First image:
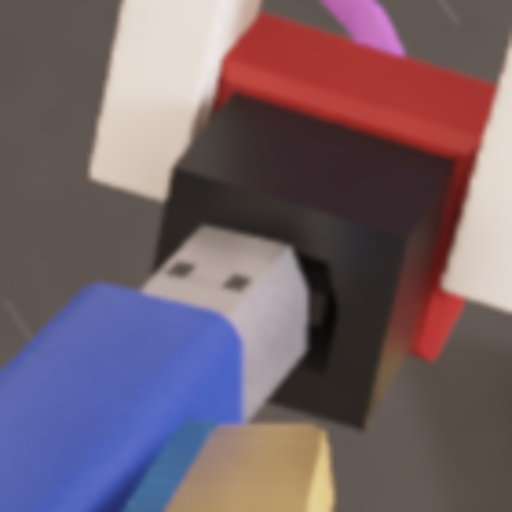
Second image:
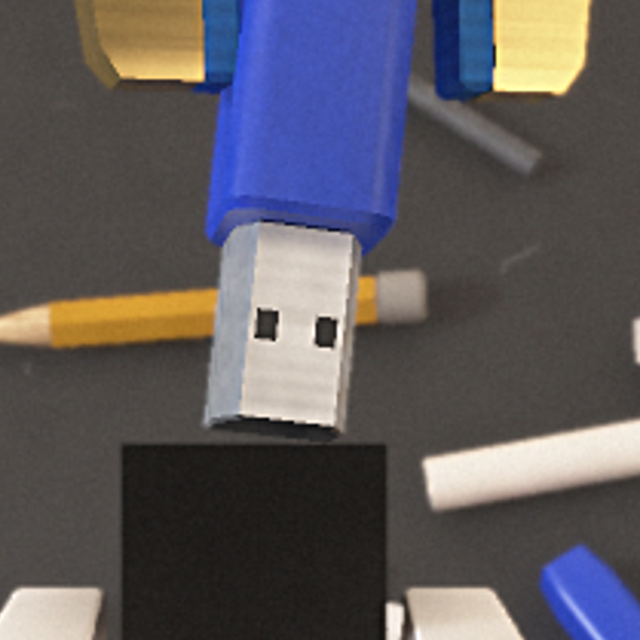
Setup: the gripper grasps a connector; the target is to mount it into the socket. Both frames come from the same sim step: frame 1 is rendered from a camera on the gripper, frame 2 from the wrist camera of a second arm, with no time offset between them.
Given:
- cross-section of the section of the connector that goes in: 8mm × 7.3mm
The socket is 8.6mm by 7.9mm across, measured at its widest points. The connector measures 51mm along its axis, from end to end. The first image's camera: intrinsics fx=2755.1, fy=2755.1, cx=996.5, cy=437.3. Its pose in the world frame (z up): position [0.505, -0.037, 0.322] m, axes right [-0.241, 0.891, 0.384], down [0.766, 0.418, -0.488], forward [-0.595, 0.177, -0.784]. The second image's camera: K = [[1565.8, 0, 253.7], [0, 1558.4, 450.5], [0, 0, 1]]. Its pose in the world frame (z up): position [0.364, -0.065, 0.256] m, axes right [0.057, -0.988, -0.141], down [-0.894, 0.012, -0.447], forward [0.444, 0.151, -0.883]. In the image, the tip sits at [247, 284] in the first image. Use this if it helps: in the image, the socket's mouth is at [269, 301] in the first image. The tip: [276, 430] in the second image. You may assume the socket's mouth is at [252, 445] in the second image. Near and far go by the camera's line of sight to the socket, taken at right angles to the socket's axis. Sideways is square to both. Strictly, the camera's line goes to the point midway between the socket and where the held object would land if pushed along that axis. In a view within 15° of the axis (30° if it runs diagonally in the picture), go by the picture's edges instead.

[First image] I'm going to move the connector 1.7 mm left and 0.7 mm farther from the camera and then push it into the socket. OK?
No. That move goes the wrong way. Swing the connector's tail end 4.1 degrees right and 6.9 degrees closer to the camera, pivoting on its tip. Roll it 7.9 degrees clockwise, as seen from its tail end. Move the connector 1.7 mm right and 0.7 mm farther from the camera. Then push it straight in.
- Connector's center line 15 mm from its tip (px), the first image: [140, 404]
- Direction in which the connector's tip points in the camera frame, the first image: [0.18, -0.51, 0.84]
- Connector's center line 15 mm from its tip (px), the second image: [301, 189]
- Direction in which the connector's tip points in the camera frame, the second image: [-0.10, 0.99, -0.10]
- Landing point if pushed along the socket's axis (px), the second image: [276, 444]
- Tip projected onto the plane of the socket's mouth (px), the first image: [251, 278]
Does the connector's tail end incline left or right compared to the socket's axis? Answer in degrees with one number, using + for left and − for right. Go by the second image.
-6.0
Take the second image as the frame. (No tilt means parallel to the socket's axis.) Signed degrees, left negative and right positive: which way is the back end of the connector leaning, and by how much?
+6.0°
